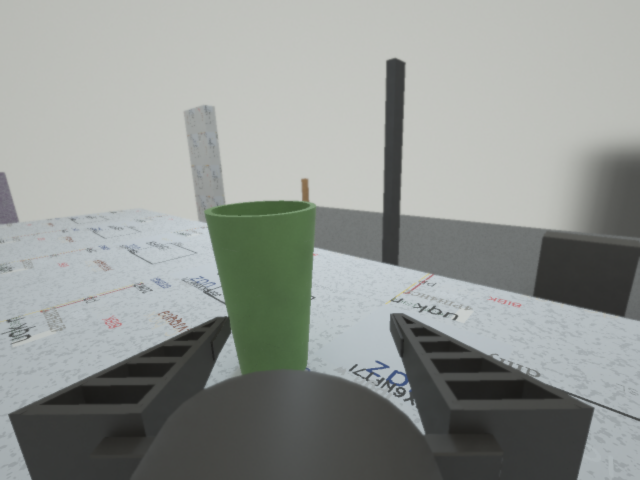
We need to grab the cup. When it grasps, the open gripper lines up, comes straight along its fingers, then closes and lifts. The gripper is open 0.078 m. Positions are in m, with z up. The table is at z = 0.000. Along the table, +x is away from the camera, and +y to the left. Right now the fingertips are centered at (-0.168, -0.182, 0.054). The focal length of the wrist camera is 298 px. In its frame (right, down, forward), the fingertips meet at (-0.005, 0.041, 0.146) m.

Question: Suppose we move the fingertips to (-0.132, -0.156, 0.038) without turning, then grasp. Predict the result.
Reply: It's held firmly, and lifts cleanly.
